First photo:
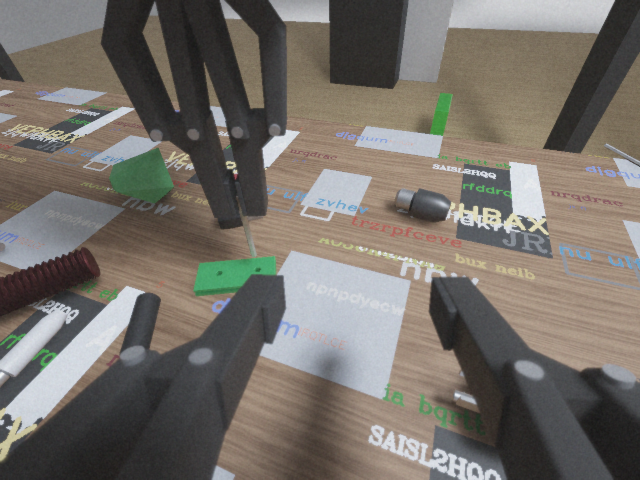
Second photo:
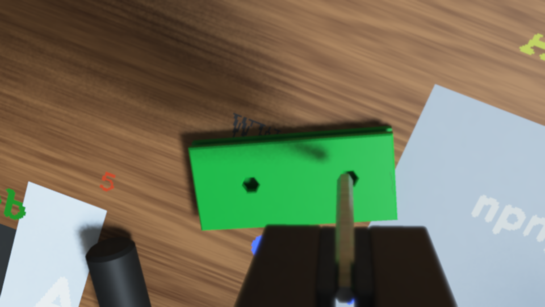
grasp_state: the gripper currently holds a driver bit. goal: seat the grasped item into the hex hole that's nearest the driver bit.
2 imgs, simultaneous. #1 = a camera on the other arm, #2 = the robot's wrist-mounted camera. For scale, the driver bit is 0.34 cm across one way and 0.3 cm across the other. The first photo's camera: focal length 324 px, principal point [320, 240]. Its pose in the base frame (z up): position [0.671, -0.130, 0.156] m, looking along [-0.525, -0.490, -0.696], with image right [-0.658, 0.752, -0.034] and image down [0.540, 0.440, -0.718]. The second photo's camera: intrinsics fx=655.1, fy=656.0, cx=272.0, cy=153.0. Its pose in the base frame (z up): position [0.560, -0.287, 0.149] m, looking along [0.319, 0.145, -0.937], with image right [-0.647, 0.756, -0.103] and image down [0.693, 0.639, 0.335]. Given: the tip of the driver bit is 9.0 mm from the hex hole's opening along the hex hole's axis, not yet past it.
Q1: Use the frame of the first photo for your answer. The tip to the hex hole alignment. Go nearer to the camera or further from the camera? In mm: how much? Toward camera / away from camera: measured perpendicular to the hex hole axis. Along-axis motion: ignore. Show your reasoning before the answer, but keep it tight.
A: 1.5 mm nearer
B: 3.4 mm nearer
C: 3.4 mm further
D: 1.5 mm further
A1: The first photo: tip at [254, 255], hex hole at [257, 269]
The second photo: tip at [344, 179], hex hole at [348, 178]
Let g be the gap along the axis, d the offset away from the first photo's camera, and s the offset to the right in the first photo
s ≈ 0.1 mm
In the first photo it looks 8.6 mm out along the axis: 0.68 g + 0.74 d = 8.6
In the second photo it looks 0.2 mm out along the axis: 0.37 g - 0.89 d - 0.26 s = 0.2
Solving: g = 8.9 mm, d = 3.4 mm
So: B
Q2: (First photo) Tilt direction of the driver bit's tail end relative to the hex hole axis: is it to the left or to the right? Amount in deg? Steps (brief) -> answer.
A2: Tip at [254, 255]
30 mm back along its center line: [244, 217]
If it were straight, that would be at [244, 217]
The difference has a component of 0.3 px to the left
At about 1.91 px/mm, that's 0.3 / 1.91 = 0.2 mm
Its tail end leans asin(0.2 / 30) = 0° that way
So: 0 degrees
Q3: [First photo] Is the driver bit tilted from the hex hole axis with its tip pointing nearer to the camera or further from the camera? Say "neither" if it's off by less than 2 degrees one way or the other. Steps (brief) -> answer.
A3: Tip at [254, 255]
30 mm back along its center line: [244, 217]
If it were straight, that would be at [244, 217]
The difference has a component of 0.6 px nearer to the camera
At about 1.17 px/mm, that's 0.6 / 1.17 = 0.5 mm
Its tail end leans asin(0.5 / 30) = 1° that way, so its tip points further from the camera
So: neither
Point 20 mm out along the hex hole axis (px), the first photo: [251, 246]
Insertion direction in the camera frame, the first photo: [0.03, 0.72, 0.70]
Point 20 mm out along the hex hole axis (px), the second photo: [349, 215]
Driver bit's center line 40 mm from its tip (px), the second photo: [344, 276]
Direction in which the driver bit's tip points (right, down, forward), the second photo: [0.10, -0.35, 0.93]
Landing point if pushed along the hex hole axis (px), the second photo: [344, 165]
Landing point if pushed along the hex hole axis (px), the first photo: [256, 265]
